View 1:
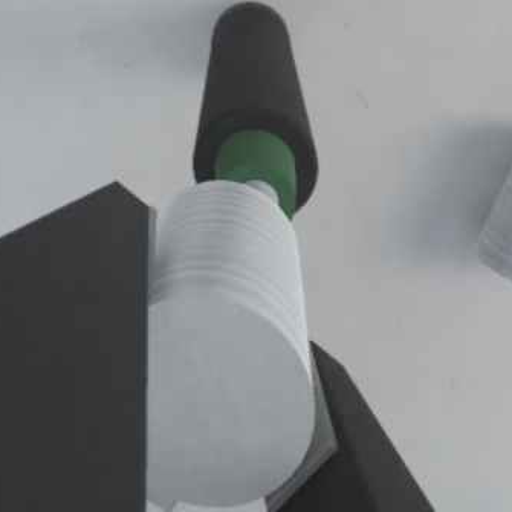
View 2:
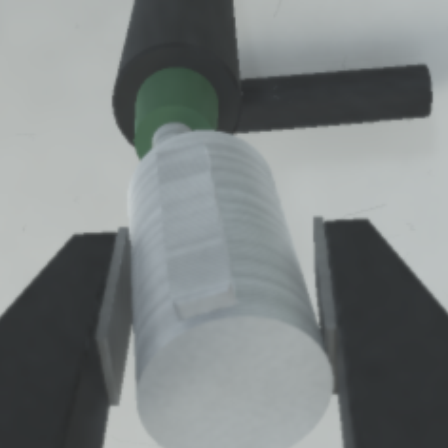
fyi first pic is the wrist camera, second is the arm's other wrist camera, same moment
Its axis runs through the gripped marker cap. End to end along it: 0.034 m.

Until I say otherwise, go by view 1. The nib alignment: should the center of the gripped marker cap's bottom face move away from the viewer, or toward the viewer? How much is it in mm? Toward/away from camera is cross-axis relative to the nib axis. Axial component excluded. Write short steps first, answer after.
View 1: leading end at (224,252), nib at (256,227)
View 2: leading end at (202,195), nib at (172,171)
Let g be the gap along the axis, d the offset away from view 1's camera, and s the offset to the right in view 1
s ≈ -4.0 mm
In view 1 it looks 2.8 mm out along the axis: 0.41 g + 0.91 d + 0.04 s = 2.8
In view 2 it looks 2.6 mm out along the axis: 0.44 g - 0.59 d + 0.68 s = 2.6
Solving: g = 10.3 mm, d = -1.4 mm
Answer: Away, 1.4 mm
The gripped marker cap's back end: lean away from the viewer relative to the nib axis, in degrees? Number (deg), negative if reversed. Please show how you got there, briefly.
Leading end at (224,252)
30 mm back along its center line: (207,375)
If it were straight, that would be at (216,410)
The difference has a component of 33.4 px toward the viewer
At about 10.81 px/mm, that's 33.4 / 10.81 = 3.1 mm
Its back end leans asin(3.1 / 30) = 6° that way, so its leading end points away from the viewer
Answer: -6
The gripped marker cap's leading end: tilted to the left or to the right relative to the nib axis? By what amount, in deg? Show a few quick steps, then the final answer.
Leading end at (224,252)
30 mm back along its center line: (207,375)
If it were straight, that would be at (216,410)
The difference has a component of 8.7 px to the left
At about 11.79 px/mm, that's 8.7 / 11.79 = 0.7 mm
Its back end leans asin(0.7 / 30) = 1° that way, so its leading end points to the right
Answer: Right, 1°
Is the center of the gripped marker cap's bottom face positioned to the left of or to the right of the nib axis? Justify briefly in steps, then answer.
Leading end at (224,252), nib at (256,227)
Gap along the axis ≈ 10.3 mm
Pushed straight on, it lands at (225,216)
Its miss has a component of 31.1 px to the left
Scale that way ≈ 7.76 px/mm
Offset = 31.1 / 7.76 = 4.0 mm
Answer: Left
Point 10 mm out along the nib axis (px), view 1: (258,263)
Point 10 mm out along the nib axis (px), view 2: (170,208)
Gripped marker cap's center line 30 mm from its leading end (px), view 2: (230,362)
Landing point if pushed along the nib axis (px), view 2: (202,158)
